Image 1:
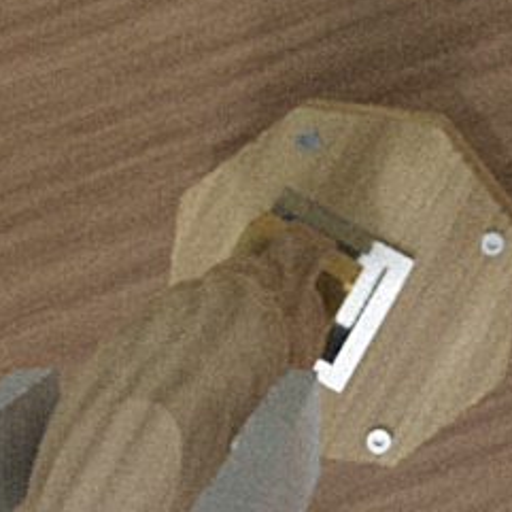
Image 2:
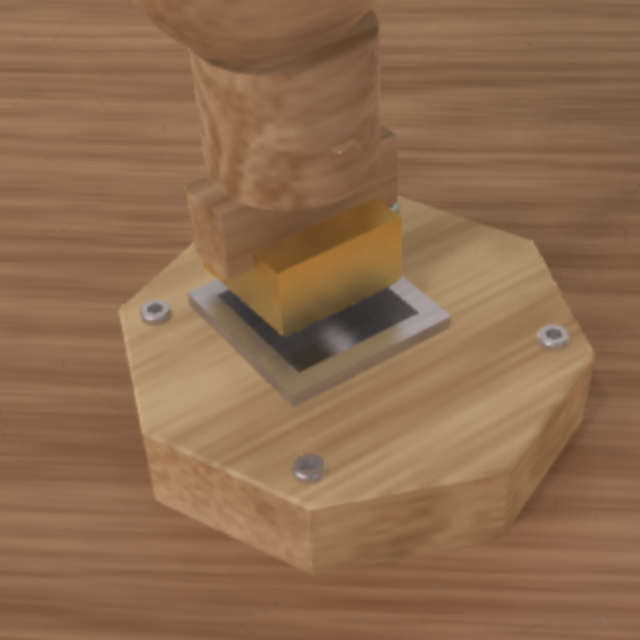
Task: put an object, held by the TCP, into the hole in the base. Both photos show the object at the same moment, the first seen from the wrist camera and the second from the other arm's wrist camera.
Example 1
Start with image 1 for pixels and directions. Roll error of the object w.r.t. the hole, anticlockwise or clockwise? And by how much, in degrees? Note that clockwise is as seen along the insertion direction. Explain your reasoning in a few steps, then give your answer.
Across its tip, its midline runs from (242, 259) to (336, 312)
Matched to the hole, that would run from (243, 259) to (336, 312)
So it's rolled about 0°
=> 0°

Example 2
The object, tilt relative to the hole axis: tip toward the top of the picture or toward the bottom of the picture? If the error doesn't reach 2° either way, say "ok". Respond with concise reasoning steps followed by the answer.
Tip at (289, 286)
50 mm back along its center line: (196, 391)
If it were straight, that would be at (207, 398)
The difference has a component of 6.6 px toward the top of the picture
At about 5.96 px/mm, that's 6.6 / 5.96 = 1.1 mm
Its tail end leans asin(1.1 / 50) = 1° that way, so its tip points toward the bottom of the picture
=> ok

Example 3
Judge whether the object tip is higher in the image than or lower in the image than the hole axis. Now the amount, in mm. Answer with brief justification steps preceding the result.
Tip at (289, 286), hole at (311, 290)
Gap along the axis ≈ 3.1 mm
Pushed straight in, it lands at (293, 281)
Its miss has a component of 9.6 px toward the top of the picture
Scale that way ≈ 4.28 px/mm
Offset = 9.6 / 4.28 = 2.2 mm
=> 2.2 mm higher

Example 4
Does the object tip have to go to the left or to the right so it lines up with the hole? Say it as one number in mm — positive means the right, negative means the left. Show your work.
Tip at (289, 286), hole at (311, 290)
Gap along the axis ≈ 3.1 mm
Pushed straight in, it lands at (293, 281)
Its miss has a component of 17.6 px to the left
Scale that way ≈ 4.36 px/mm
Offset = 17.6 / 4.36 = 4.0 mm
=> 4.0

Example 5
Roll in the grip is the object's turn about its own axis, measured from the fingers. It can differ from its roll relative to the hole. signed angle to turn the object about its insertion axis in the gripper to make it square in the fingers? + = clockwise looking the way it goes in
-30°
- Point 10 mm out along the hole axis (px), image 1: (299, 307)
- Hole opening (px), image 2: (317, 304)
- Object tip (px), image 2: (301, 277)
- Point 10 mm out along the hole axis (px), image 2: (315, 258)
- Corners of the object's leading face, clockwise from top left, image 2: (209, 272), (317, 223), (396, 283), (284, 337)
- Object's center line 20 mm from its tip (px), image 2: (294, 179)
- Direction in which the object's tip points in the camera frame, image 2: [0.04, 0.64, 0.77]
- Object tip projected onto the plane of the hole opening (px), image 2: (302, 291)
